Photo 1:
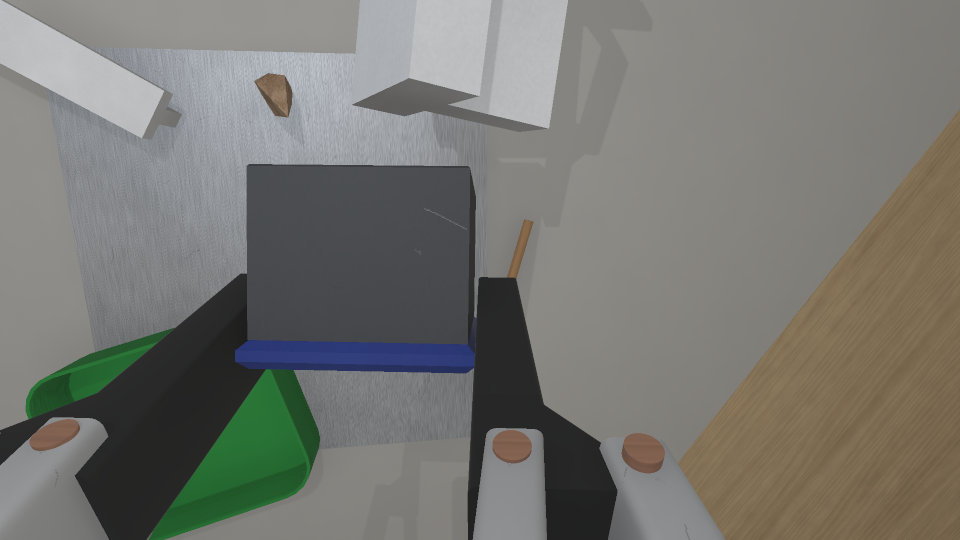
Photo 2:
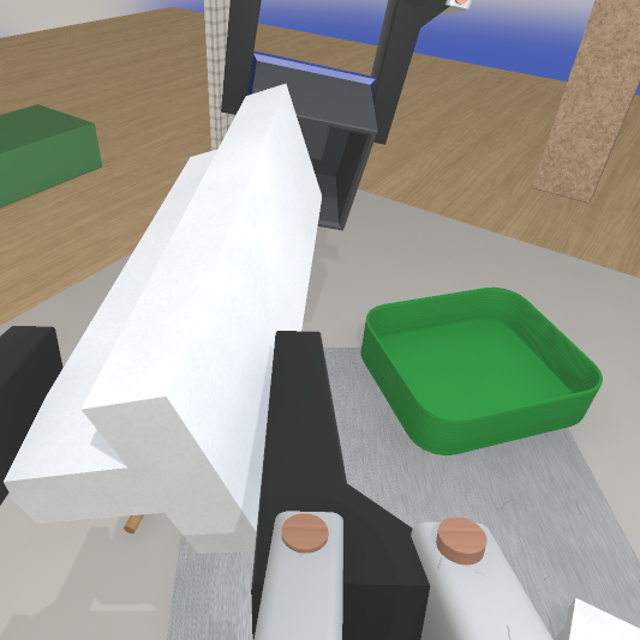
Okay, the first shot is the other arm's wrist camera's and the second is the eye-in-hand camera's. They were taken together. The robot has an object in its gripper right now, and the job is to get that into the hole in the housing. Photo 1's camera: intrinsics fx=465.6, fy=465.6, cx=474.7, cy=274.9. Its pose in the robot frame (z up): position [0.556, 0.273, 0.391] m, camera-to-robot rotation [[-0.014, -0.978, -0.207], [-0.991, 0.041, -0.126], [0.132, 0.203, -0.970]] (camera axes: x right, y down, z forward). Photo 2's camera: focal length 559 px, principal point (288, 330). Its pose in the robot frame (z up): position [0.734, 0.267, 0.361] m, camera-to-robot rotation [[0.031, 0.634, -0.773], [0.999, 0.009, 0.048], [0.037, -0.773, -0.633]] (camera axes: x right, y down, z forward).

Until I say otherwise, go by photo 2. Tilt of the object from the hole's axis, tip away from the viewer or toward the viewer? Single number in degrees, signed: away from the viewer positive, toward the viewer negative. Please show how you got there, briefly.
Tip at (249, 159)
50 mm back along its center line: (214, 245)
If it were straight, that would be at (235, 269)
The difference has a component of 19.7 px toward the viewer
At about 3.11 px/mm, that's 19.7 / 3.11 = 6.3 mm
Its back end leans asin(6.3 / 50) = 7° that way, so its tip points away from the viewer
=> 7

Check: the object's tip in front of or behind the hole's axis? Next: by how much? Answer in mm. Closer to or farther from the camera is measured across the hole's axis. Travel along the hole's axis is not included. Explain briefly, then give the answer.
Photo 2: tip at (249, 159), hole at (301, 174)
Photo 1: tip at (461, 113), hole at (382, 182)
Let g be the gap along the axis, d the offset away from photo 2's camera, and s the offset to the right in photo 2
s ≈ -16.7 mm
In photo 2 it looks -4.4 mm out along the axis: 0.54 g + 0.84 d + 0.07 s = -4.4
In photo 1 it looks 14.2 mm out along the axis: 0.99 g - 0.15 d - 0.02 s = 14.2
Solving: g = 12.2 mm, d = -11.7 mm
=> 11.7 mm in front

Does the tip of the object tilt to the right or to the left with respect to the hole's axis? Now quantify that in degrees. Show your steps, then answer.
Tip at (249, 159)
50 mm back along its center line: (214, 245)
If it were straight, that would be at (235, 269)
The difference has a component of 21.2 px to the left
At about 4.13 px/mm, that's 21.2 / 4.13 = 5.1 mm
Its back end leans asin(5.1 / 50) = 6° that way, so its tip points to the right
=> 6 degrees right

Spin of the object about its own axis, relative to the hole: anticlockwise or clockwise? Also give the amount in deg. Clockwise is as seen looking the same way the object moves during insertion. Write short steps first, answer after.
Across its tip, its midline runs from (197, 173) to (305, 143)
Matched to the hole, that would run from (192, 144) to (306, 173)
So it's rolled about 30° anticlockwise
=> 30 degrees anticlockwise

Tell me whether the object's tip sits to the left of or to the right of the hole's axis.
left

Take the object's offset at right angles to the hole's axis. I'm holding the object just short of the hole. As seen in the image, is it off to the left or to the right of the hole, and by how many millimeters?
To the left, 16.7 mm
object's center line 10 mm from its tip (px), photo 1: (467, 61)
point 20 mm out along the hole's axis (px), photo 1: (383, 91)
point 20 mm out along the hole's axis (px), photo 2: (300, 210)
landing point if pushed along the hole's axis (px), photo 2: (252, 138)
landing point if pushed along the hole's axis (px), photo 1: (460, 175)
